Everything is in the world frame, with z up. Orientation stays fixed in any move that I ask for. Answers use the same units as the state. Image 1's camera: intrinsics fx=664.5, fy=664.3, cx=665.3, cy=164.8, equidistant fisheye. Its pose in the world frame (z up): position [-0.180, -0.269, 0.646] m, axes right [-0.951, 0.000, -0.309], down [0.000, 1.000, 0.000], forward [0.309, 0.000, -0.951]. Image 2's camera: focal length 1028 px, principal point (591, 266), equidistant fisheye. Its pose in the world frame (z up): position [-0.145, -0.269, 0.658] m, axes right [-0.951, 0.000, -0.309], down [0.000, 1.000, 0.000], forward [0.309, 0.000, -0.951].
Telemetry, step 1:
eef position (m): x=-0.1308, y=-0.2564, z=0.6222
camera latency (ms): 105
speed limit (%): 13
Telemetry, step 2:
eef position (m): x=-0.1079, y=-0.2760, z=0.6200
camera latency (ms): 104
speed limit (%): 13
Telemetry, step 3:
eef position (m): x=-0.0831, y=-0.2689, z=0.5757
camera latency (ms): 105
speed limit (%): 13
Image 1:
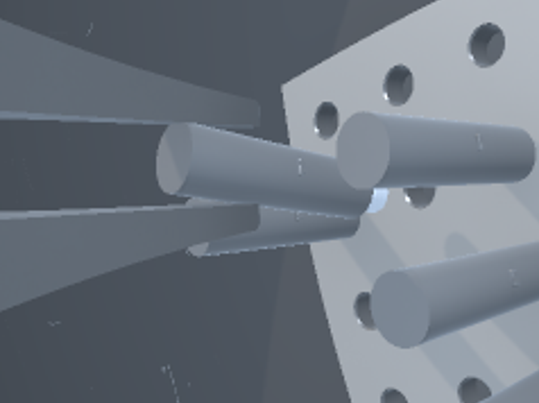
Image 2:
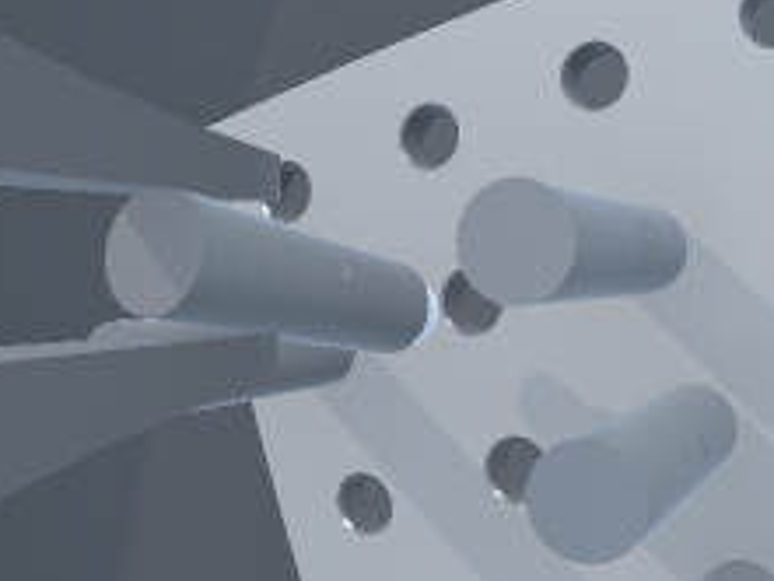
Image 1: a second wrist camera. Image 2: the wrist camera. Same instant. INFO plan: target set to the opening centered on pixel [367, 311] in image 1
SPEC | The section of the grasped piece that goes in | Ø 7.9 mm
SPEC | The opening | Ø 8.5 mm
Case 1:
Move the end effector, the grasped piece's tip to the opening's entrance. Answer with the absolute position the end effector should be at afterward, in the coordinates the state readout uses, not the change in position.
x=-0.0688, y=-0.2404, z=0.5645

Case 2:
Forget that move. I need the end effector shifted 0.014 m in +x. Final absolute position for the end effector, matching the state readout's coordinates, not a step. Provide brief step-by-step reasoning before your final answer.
Now at x=-0.0831, y=-0.2689, z=0.5757
Move by x=0.0140, y=0.0000, z=0.0000
x: -0.0831 + 0.0140 = -0.0691
y: -0.2689 + 0.0000 = -0.2689
z: 0.5757 + 0.0000 = 0.5757
Answer: x=-0.0691, y=-0.2689, z=0.5757

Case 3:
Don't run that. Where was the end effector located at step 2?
x=-0.1079, y=-0.2760, z=0.6200

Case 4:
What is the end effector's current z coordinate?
0.5757 m
